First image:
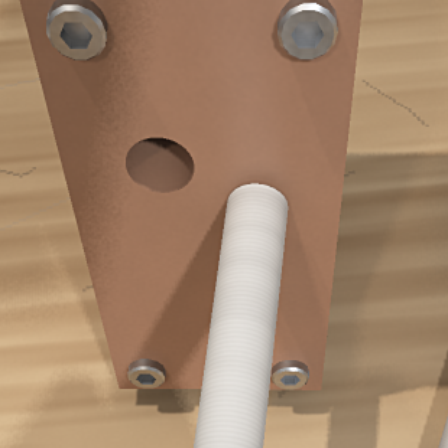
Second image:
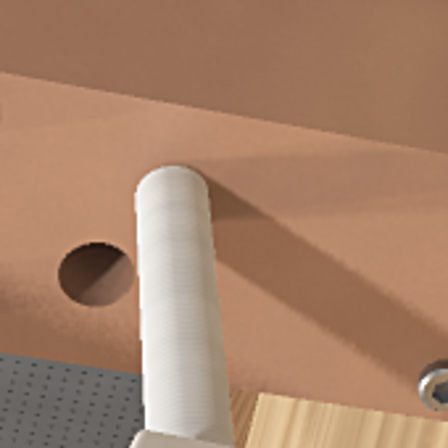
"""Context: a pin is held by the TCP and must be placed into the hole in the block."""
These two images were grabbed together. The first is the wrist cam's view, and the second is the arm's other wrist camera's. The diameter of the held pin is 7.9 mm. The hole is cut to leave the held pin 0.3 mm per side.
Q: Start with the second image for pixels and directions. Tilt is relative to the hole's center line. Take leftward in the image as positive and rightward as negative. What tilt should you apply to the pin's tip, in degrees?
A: -3°

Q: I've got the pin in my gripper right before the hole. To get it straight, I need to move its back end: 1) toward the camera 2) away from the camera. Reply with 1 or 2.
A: 1

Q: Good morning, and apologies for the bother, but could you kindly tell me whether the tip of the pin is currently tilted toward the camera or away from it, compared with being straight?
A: Toward

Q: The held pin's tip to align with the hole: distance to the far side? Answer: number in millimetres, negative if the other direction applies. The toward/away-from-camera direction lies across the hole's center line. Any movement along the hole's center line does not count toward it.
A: 10.9

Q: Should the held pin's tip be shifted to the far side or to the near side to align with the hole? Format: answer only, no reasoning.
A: far side

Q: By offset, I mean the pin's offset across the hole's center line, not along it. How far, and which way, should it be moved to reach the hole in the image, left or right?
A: 7.8 mm left
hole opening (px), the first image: x=160, y=166
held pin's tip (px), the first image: x=257, y=206
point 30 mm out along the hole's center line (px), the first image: x=142, y=364
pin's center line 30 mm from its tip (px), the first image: x=233, y=409
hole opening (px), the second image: x=96, y=275
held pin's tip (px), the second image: x=172, y=195
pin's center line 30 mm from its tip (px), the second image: x=187, y=402
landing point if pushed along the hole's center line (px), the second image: x=172, y=192
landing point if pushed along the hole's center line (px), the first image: x=257, y=202

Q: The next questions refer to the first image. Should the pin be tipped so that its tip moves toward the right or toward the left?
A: Its tip should move toward the left.

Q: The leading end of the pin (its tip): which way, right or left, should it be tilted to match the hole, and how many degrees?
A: Left, 4°

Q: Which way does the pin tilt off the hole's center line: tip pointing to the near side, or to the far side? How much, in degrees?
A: near side, 5 degrees

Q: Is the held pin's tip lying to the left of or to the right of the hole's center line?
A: right

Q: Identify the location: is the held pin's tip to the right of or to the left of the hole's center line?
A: right

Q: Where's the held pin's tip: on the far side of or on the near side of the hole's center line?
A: far side
